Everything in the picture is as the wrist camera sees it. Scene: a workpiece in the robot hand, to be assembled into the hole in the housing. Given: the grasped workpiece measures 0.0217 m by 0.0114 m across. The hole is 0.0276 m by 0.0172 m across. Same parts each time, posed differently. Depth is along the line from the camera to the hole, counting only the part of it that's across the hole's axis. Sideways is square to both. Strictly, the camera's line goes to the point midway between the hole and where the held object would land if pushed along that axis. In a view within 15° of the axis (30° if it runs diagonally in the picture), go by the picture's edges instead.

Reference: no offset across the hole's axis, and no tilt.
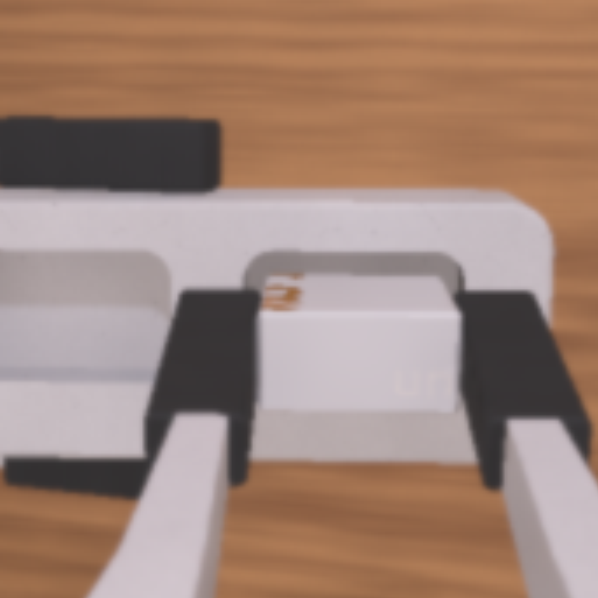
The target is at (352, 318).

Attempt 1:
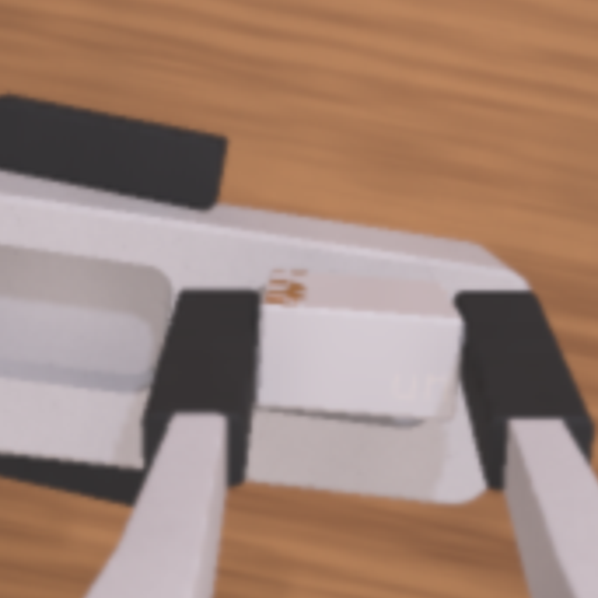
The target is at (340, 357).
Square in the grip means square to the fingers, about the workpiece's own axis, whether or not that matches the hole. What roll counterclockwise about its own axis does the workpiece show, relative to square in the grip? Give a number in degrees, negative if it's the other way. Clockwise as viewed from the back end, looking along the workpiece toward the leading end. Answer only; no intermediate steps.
-4
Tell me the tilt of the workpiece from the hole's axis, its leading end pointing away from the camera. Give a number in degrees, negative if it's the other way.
9
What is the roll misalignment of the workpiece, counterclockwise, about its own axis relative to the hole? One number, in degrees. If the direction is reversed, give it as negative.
6
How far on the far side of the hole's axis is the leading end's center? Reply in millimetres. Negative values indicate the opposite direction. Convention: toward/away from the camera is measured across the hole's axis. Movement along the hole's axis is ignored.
-5.2

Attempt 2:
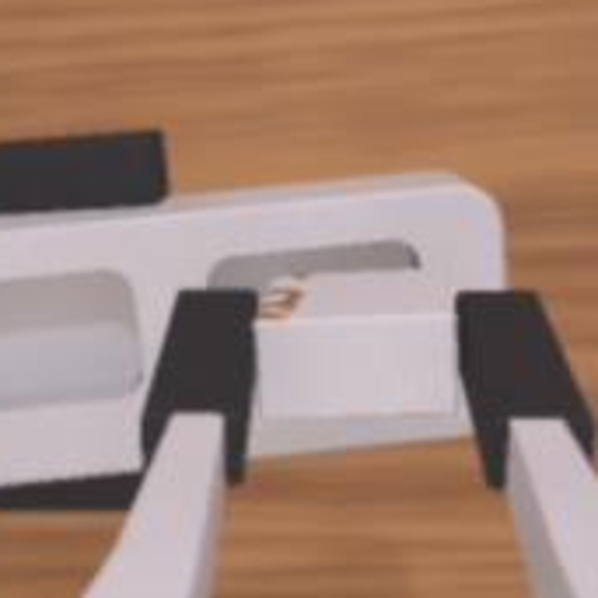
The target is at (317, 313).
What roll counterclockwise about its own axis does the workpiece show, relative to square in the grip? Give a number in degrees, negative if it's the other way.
4
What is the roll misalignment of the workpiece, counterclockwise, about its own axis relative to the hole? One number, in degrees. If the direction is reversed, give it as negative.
-1

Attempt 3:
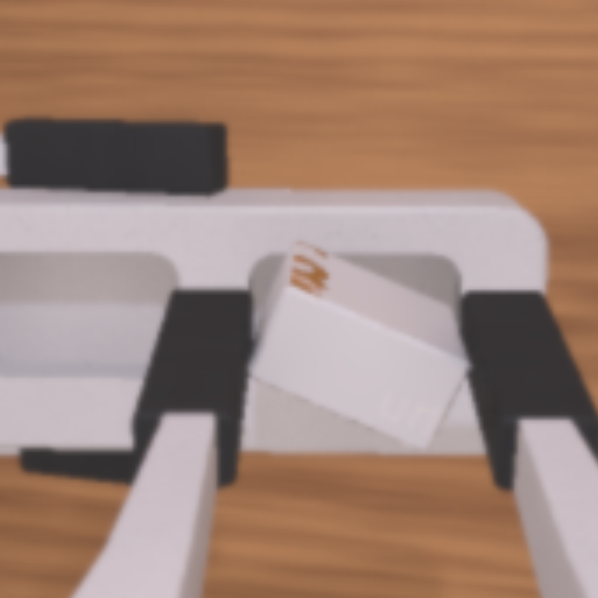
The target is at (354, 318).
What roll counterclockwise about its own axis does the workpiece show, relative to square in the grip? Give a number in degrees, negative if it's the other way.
-24
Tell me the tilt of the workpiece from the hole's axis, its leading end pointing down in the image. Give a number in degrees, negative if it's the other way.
-2
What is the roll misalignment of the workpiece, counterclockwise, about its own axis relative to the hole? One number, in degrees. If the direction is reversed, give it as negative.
-24
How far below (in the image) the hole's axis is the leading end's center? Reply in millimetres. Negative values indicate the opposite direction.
-2.3

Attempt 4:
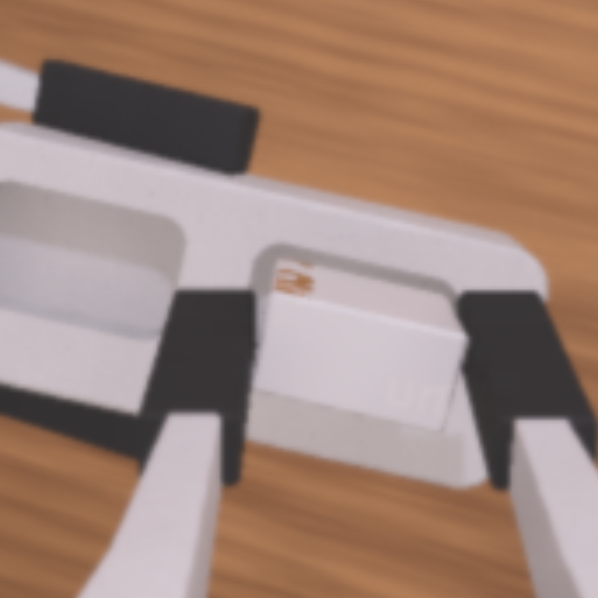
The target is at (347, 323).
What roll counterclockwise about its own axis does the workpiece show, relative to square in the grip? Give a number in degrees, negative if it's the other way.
-13
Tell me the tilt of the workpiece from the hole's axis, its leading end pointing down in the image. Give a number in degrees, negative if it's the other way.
0
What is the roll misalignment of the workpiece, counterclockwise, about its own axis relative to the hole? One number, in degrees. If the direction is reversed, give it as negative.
0
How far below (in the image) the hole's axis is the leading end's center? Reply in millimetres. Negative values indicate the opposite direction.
-2.2

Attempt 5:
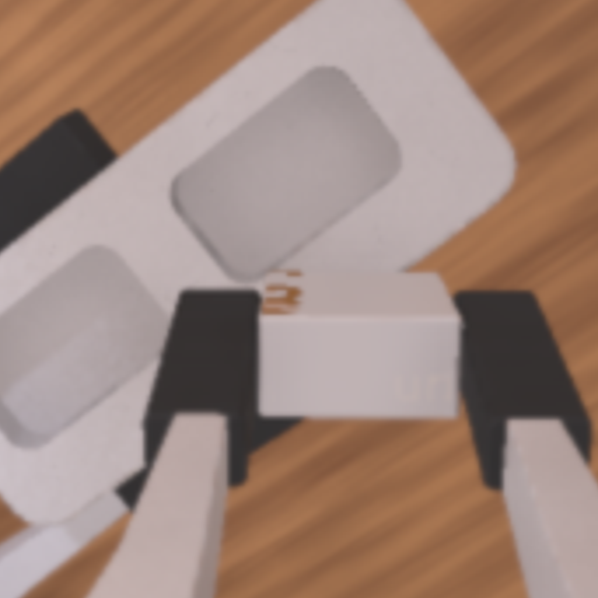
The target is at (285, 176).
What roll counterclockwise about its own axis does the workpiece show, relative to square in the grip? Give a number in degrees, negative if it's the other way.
0
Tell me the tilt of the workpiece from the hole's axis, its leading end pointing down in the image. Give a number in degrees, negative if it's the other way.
-2
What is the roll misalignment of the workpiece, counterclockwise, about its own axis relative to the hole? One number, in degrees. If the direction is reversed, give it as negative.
-38
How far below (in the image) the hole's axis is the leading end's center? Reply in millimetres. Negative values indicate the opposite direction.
17.1

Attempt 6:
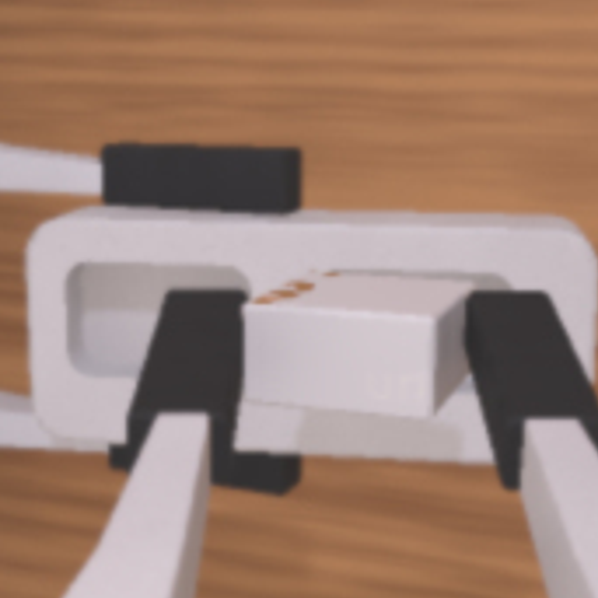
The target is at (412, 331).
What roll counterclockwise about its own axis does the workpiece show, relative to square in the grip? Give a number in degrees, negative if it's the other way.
0
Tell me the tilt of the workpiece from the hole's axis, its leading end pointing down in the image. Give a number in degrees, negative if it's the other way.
0
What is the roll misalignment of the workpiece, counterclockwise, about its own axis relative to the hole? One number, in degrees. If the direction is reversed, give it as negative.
0
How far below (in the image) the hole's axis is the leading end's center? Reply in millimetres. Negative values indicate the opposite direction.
-5.2

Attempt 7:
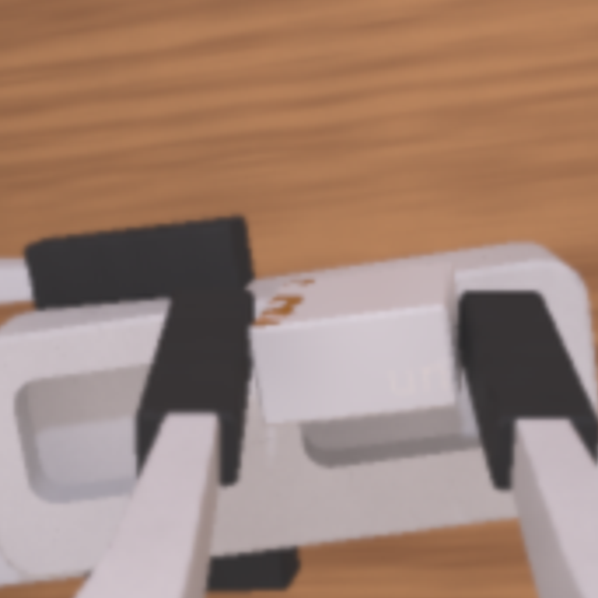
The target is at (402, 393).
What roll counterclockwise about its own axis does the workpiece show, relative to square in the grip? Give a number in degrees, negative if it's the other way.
10
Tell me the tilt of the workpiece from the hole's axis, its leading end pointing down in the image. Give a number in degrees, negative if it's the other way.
-3
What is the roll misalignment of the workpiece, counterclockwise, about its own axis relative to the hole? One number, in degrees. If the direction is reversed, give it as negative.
1
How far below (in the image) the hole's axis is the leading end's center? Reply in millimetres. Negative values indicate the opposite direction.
-10.7
